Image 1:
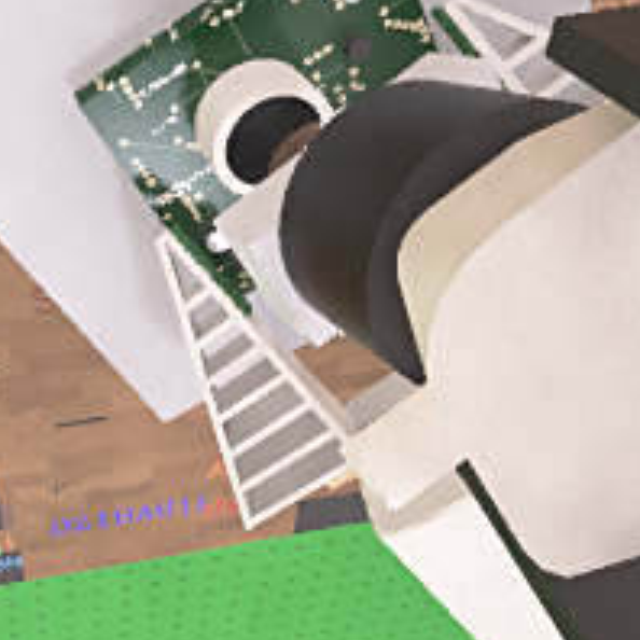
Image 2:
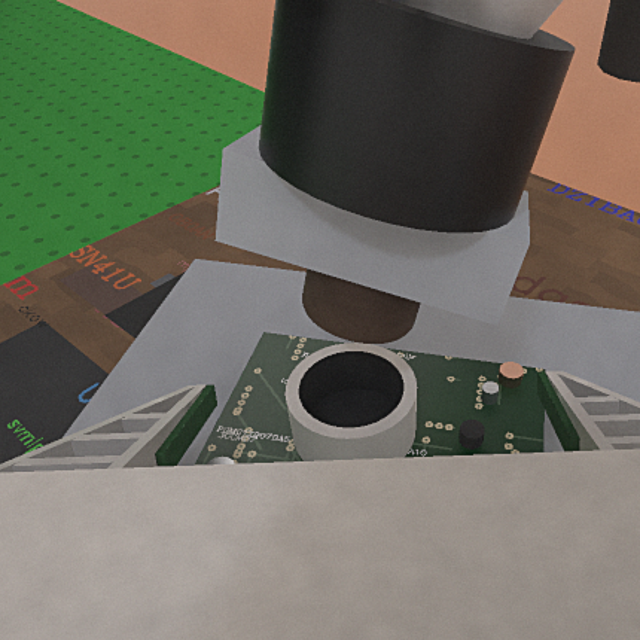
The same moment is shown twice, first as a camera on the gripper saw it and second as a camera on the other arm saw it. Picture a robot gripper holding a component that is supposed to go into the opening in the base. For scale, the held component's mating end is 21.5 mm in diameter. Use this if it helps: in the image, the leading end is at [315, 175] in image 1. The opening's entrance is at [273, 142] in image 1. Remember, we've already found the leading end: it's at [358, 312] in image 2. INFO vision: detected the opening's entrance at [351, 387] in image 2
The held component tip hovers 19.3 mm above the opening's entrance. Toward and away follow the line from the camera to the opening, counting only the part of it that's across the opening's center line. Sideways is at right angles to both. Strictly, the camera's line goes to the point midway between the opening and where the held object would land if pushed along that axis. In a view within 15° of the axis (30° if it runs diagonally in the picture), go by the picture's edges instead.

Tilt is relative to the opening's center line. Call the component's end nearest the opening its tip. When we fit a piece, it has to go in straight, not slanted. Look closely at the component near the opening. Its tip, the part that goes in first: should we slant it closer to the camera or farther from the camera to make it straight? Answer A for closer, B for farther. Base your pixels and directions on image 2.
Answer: B
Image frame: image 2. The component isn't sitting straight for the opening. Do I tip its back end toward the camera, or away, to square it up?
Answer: Toward
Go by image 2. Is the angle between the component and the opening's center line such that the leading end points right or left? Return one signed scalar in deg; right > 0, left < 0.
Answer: -14
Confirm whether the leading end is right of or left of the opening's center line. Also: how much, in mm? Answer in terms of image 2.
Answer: Right, 2.2 mm
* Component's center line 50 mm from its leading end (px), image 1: [496, 252]
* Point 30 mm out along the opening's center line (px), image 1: [332, 214]
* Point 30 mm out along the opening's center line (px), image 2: [343, 269]
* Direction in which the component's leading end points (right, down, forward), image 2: [-0.25, 0.80, 0.55]
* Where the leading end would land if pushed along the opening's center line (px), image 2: [362, 382]
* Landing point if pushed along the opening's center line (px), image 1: [278, 132]
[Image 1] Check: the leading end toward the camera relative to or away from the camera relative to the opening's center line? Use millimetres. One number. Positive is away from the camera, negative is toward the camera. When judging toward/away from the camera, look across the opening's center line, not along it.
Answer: -1.3
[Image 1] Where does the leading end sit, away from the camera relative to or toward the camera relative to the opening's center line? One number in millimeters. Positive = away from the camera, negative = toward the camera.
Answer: -1.3
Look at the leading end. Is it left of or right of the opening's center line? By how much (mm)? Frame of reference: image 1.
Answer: Right, 2.1 mm
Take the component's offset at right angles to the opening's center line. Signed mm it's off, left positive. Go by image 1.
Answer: -2.1 mm
